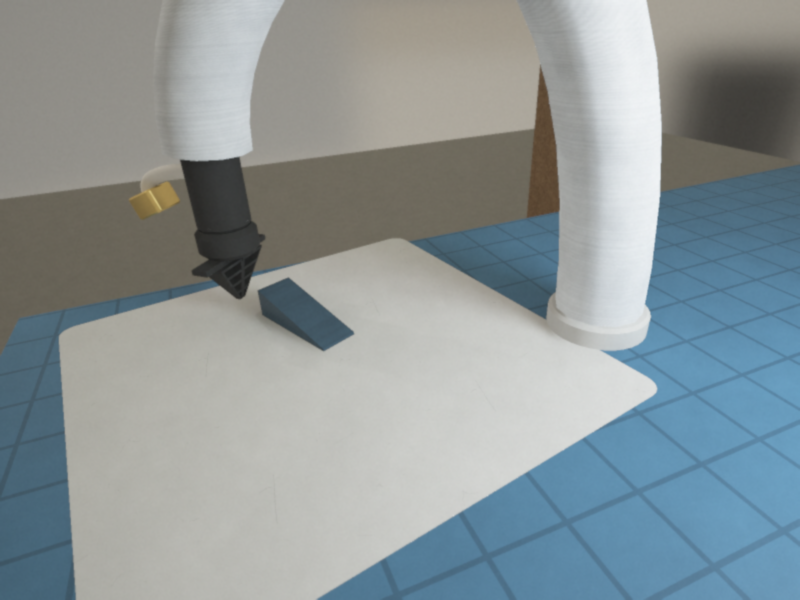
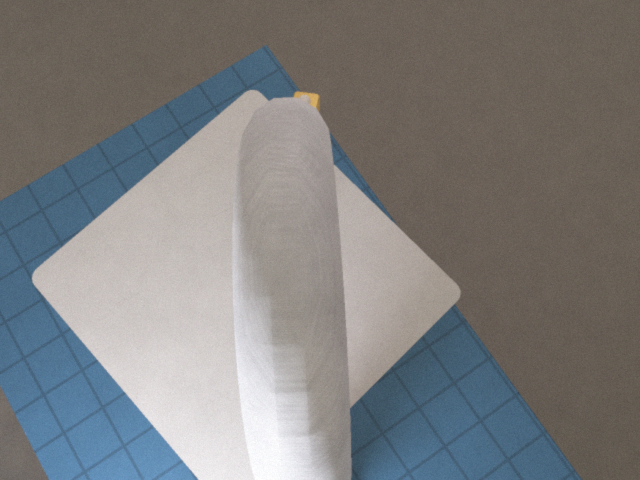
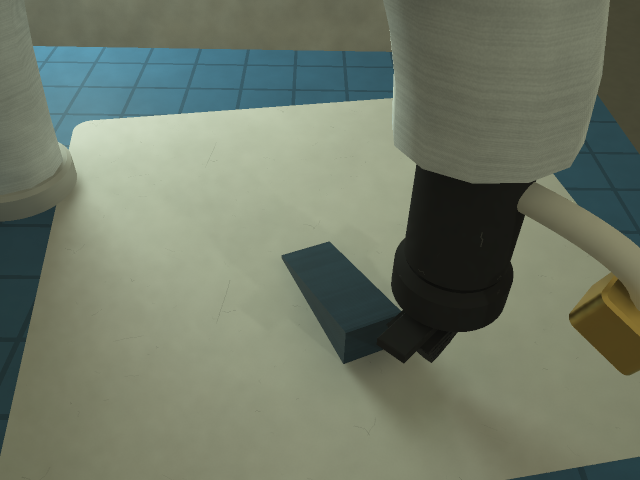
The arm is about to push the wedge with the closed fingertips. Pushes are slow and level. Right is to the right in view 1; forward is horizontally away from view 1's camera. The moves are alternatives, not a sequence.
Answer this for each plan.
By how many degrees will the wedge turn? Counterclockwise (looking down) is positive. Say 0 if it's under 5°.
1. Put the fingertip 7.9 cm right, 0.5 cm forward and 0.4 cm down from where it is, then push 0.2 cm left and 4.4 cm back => -24
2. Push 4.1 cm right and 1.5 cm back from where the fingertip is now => 0
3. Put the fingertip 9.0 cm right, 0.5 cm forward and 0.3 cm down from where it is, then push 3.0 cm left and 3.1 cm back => 0
